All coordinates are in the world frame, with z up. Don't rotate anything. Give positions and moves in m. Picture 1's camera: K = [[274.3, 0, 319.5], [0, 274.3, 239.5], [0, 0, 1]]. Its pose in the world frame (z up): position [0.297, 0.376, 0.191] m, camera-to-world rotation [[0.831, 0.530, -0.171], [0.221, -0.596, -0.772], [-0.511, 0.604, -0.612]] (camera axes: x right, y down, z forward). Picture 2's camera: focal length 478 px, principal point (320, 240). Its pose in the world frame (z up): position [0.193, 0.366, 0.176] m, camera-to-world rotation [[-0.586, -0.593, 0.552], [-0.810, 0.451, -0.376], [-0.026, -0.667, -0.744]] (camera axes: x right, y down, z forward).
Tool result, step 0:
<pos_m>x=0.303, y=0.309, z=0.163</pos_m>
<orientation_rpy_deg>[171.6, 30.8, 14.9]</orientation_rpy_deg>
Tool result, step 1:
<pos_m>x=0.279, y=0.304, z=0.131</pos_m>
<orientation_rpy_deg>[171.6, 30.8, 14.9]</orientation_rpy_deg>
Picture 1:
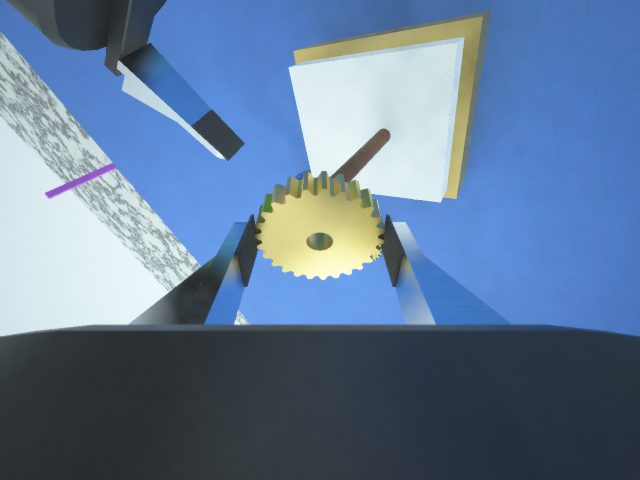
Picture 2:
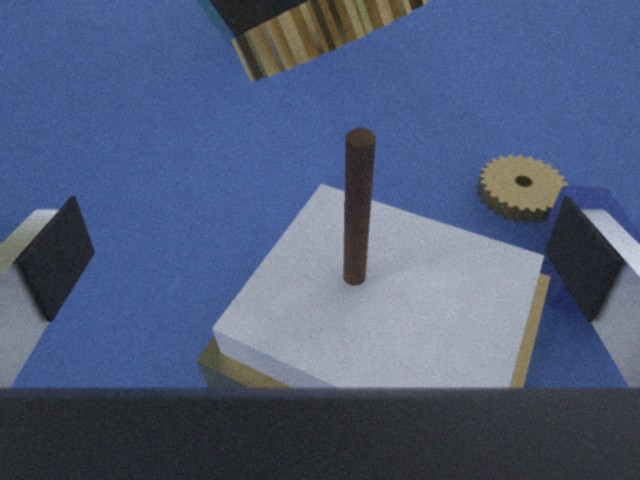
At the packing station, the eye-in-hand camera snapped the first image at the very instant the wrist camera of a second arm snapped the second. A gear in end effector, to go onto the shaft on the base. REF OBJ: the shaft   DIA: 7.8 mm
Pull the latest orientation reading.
[171.6, 30.8, 14.9]
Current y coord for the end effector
0.304
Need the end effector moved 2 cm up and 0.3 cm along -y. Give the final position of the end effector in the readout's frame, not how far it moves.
x=0.279, y=0.301, z=0.151
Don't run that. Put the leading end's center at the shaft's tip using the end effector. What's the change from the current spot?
x=-0.007, y=-0.002, z=-0.022
